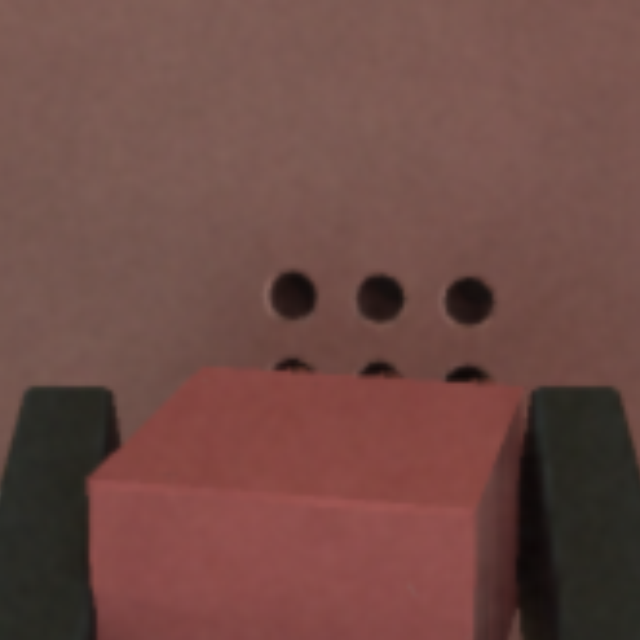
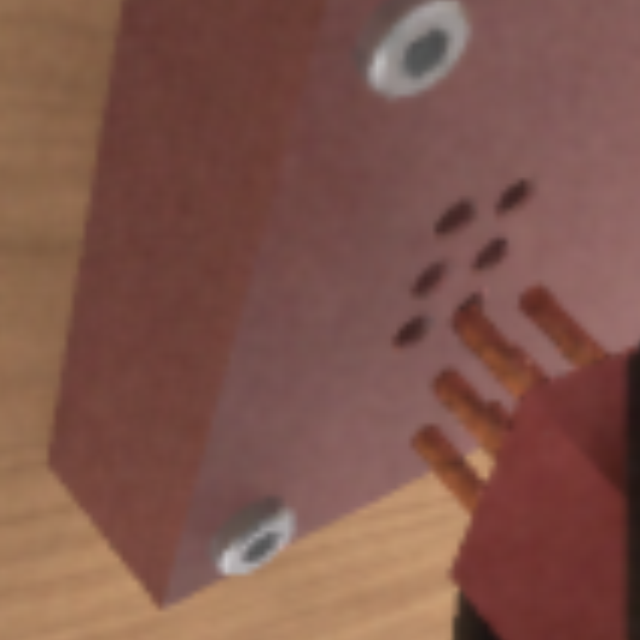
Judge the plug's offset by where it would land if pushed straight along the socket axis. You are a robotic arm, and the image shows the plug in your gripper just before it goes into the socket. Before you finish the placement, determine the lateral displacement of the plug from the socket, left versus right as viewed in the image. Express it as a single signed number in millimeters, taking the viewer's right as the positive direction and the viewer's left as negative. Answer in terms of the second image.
-3.7 mm
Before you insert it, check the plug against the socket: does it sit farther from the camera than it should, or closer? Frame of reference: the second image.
Closer
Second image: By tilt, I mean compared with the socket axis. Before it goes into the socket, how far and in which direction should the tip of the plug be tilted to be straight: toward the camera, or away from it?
5° toward the camera
